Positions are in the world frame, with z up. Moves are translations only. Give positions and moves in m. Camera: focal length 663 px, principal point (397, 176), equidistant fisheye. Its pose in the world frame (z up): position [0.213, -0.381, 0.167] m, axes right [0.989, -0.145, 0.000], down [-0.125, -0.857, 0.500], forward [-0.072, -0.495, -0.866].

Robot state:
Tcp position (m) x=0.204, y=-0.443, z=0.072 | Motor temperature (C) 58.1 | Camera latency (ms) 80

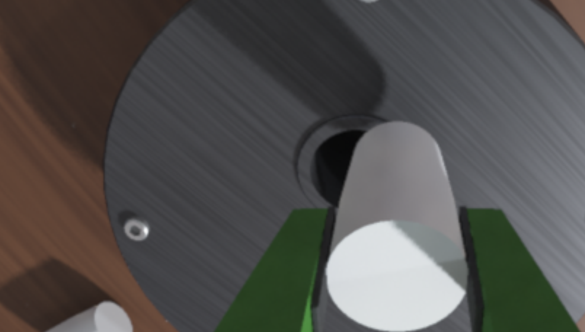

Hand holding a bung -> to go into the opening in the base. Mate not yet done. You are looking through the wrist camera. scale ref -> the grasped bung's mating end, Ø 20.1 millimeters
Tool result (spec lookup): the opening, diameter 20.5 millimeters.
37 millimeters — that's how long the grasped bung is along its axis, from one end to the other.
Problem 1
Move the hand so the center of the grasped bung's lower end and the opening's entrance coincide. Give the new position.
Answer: x=0.194, y=-0.450, z=0.063

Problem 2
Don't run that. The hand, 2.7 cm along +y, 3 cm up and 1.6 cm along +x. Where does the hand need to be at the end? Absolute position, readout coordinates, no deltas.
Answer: x=0.220, y=-0.416, z=0.102
